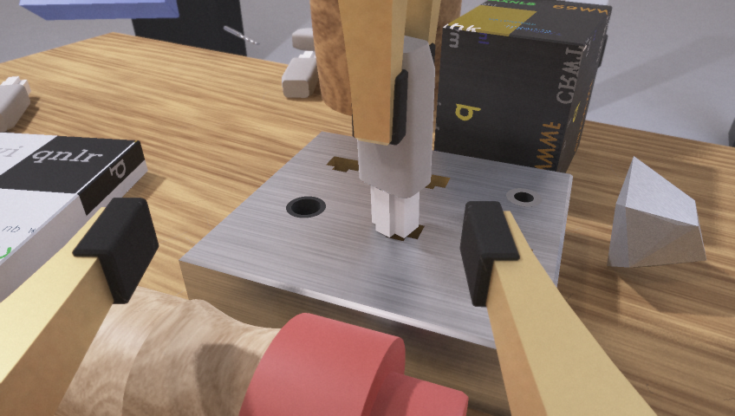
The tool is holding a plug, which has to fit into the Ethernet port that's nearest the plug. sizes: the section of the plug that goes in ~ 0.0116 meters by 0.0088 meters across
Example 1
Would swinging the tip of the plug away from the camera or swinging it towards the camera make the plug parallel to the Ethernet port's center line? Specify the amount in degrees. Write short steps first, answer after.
If it were straight, the plug would be seen about 55° from end-on
It's seen about 52° from end-on
Its upper end leans 55 - 52 = 3° towards the camera, so its tip points away from the camera
Final answer: towards, 3 degrees
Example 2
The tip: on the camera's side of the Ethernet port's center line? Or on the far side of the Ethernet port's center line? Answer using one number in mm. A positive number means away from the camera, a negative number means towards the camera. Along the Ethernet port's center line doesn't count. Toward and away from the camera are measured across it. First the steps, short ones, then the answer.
Tip at (395, 225), Ethernet port at (400, 228)
Gap along the axis ≈ 0.5 mm
Pushed straight in, it lands at (395, 226)
Its miss has a component of 1.4 px away from the camera
Scale that way ≈ 2.03 px/mm
Offset = 1.4 / 2.03 = 0.7 mm
Final answer: +0.7
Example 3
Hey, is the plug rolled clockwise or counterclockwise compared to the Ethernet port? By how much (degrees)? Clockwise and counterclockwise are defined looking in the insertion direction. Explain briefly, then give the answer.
Across its tip, its midline runs from (379, 217) to (411, 232)
Matched to the Ethernet port, that would run from (376, 221) to (414, 229)
So it's rolled about 19° clockwise
Final answer: clockwise, 19 degrees
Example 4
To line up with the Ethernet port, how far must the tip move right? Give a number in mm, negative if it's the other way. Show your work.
Tip at (395, 225), Ethernet port at (400, 228)
Gap along the axis ≈ 0.5 mm
Pushed straight in, it lands at (395, 226)
Its miss has a component of 6.0 px left
Scale that way ≈ 3.54 px/mm
Offset = 6.0 / 3.54 = 1.7 mm
Final answer: +1.7
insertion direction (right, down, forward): [0.00, 0.83, 0.55]
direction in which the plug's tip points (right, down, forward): [0.03, 0.81, 0.59]
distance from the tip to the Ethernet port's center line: 1.8 mm
